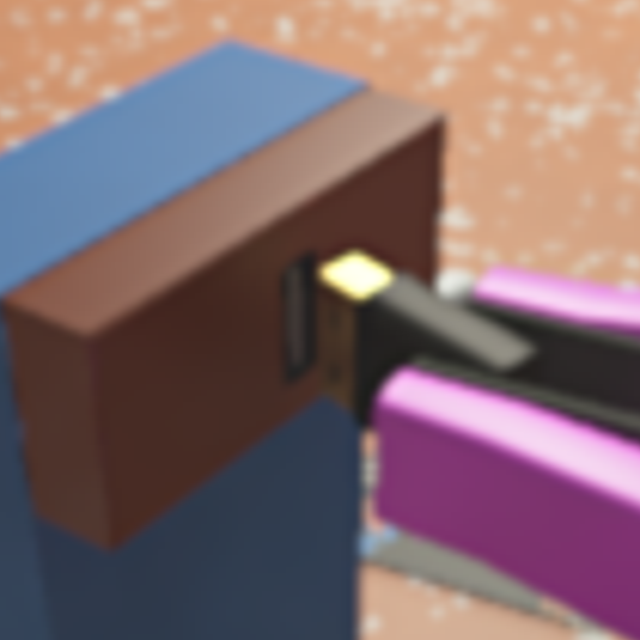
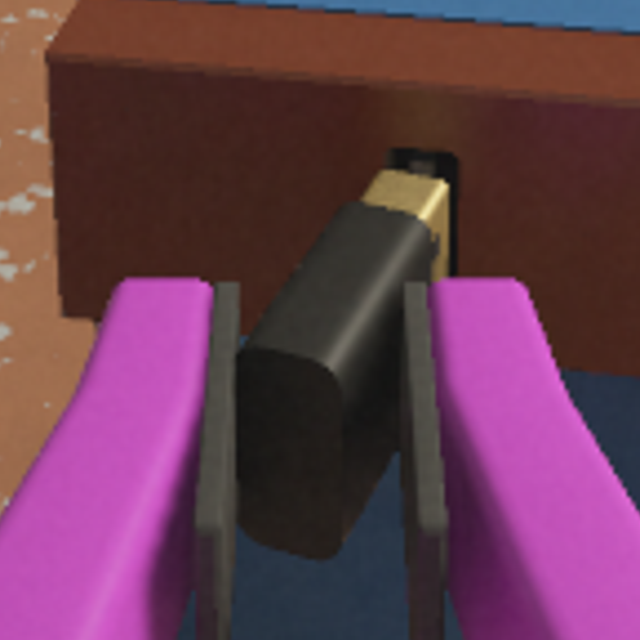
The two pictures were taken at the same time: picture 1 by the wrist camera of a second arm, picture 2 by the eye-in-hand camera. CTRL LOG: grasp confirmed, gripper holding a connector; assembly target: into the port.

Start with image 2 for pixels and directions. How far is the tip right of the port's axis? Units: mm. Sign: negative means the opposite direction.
0
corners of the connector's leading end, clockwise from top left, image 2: [377, 166], [450, 180], [446, 343], [376, 327]
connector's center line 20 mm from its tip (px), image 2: [342, 366]
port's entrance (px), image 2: [420, 230]
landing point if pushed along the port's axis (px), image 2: [420, 220]
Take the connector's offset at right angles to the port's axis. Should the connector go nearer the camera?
No
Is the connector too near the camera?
Yes
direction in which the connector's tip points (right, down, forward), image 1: [-0.67, -0.50, 0.55]
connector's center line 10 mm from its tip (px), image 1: [387, 356]
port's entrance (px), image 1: [300, 319]
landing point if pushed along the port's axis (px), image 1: [299, 311]
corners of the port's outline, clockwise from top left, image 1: [281, 268], [316, 245], [317, 366], [284, 390]
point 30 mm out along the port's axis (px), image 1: [477, 388]
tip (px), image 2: [412, 256]
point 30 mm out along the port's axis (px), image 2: [381, 405]
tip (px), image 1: [338, 327]
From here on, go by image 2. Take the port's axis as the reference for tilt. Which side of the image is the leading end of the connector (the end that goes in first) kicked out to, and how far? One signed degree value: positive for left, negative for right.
-12°
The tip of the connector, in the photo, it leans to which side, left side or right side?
right
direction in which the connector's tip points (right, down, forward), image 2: [0.37, -0.34, 0.86]
